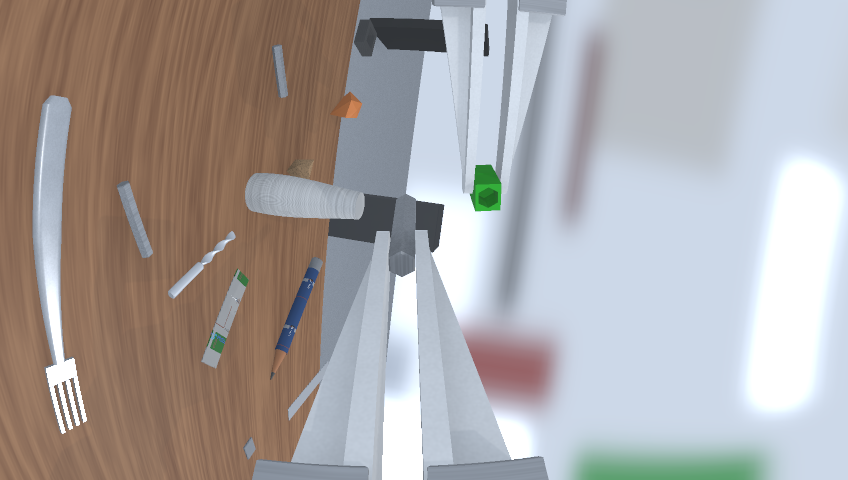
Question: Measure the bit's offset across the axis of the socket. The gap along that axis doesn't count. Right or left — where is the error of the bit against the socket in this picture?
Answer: Left

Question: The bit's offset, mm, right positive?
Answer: -31.4 mm

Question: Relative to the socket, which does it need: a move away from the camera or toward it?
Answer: away

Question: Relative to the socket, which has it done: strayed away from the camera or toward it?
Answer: toward

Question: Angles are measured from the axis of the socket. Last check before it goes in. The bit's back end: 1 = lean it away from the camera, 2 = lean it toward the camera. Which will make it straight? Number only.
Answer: 1
